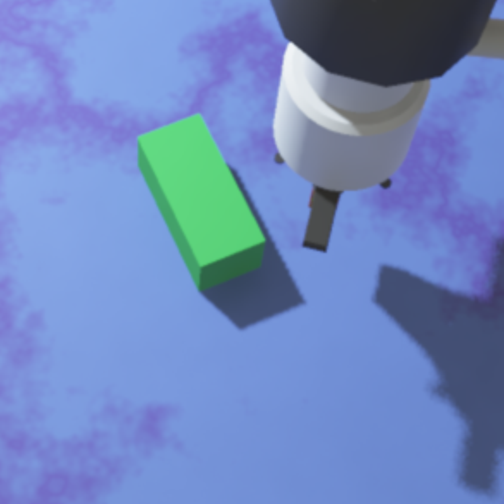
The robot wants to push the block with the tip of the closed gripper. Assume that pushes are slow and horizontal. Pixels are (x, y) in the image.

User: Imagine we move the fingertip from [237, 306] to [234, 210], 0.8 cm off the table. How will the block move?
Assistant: It slides, and turns counterclockwise by about 35° (seen from above).

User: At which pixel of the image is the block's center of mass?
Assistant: [199, 202]
